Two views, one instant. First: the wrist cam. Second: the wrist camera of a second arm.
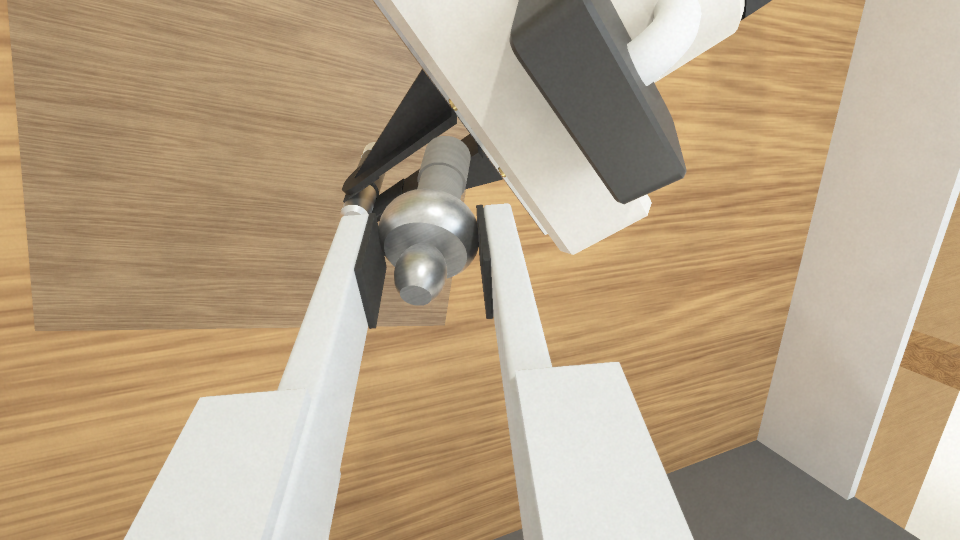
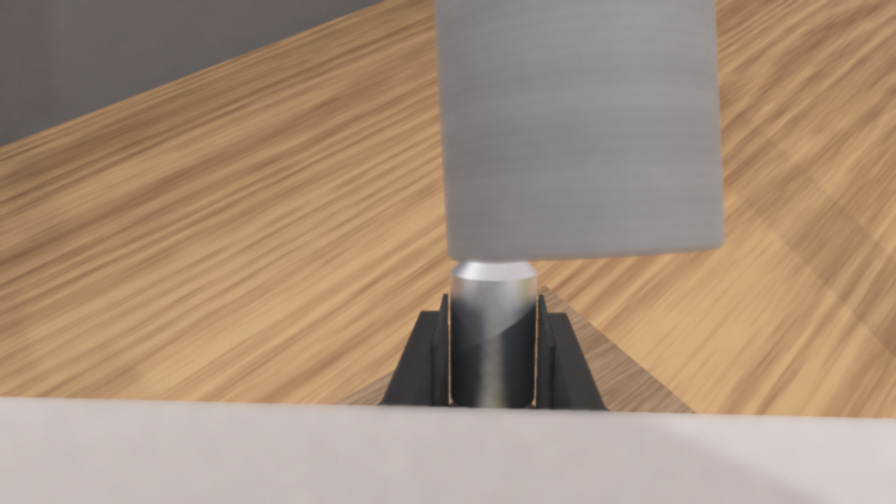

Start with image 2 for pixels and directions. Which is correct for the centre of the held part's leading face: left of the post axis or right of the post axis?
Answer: right

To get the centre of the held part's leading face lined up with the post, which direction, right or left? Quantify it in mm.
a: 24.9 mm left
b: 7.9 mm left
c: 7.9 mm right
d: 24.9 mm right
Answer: b

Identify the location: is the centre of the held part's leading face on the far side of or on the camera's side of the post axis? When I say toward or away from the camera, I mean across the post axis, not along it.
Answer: camera's side

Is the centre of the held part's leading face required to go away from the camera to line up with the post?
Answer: yes

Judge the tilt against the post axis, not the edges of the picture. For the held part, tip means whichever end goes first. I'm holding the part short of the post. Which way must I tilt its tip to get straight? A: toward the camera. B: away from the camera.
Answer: B

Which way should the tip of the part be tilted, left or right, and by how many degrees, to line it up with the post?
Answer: Left, 4 degrees

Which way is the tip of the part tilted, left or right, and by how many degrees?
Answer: Right, 4 degrees
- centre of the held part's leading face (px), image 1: x=447, y=155
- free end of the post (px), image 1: x=353, y=219
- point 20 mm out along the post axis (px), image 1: x=343, y=246
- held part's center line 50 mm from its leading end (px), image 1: x=426, y=250
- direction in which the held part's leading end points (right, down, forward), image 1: [0.09, -0.75, 0.66]
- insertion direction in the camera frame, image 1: [0.00, -0.65, 0.76]
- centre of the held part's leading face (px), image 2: x=581, y=252
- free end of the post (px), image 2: x=493, y=258
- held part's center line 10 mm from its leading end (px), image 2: x=573, y=97
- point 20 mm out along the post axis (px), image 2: x=495, y=121
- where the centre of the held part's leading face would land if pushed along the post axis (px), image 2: x=576, y=420
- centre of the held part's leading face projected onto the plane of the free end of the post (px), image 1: x=449, y=141
